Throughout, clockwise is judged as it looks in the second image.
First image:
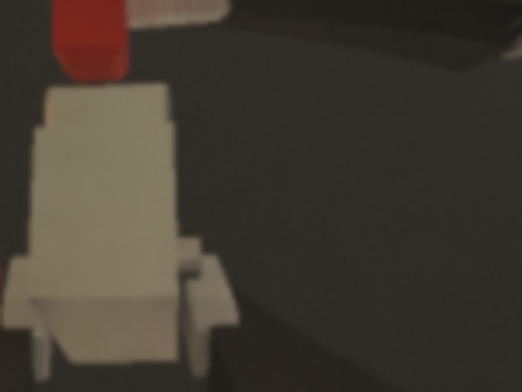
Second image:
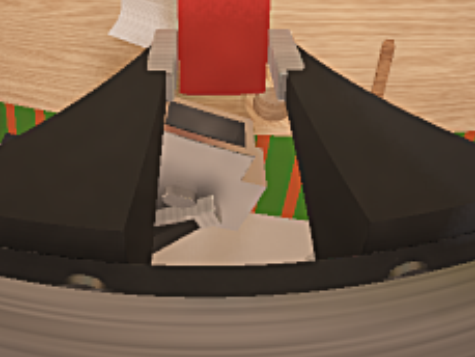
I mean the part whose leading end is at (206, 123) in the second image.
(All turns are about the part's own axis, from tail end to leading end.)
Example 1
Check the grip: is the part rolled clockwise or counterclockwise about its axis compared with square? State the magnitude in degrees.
6 degrees clockwise
